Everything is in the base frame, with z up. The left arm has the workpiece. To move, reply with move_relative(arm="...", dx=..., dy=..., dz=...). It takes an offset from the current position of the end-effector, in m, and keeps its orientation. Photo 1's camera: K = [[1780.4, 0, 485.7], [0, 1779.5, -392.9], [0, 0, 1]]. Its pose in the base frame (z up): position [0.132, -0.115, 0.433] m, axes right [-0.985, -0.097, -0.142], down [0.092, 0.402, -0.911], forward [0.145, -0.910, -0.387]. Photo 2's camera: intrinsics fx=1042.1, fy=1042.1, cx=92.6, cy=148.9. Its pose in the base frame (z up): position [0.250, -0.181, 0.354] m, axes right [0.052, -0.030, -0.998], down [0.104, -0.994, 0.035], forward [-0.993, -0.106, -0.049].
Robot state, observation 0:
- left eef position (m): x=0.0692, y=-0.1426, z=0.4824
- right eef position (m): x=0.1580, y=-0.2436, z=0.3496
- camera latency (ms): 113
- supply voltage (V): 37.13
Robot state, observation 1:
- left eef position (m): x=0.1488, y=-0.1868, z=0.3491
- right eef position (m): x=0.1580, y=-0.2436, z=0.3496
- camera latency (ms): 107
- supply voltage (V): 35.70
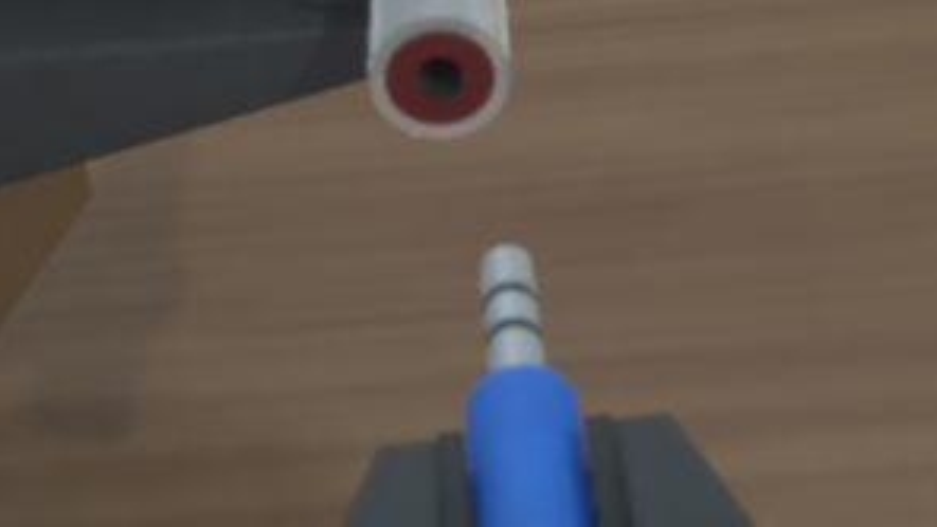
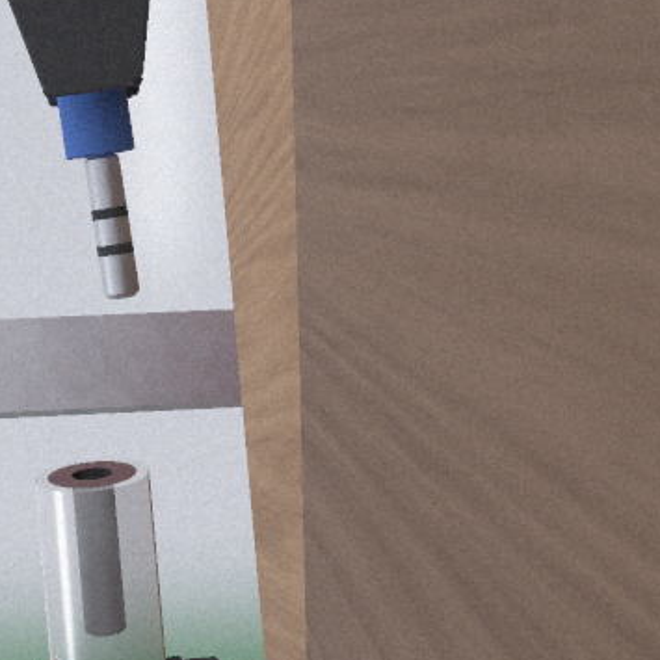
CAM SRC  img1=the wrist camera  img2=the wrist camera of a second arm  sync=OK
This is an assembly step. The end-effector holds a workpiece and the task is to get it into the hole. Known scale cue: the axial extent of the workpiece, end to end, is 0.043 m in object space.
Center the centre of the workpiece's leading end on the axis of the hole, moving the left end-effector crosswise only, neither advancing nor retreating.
move_relative(arm="left", dx=0.0036, dy=0.0003, dz=0.0045)
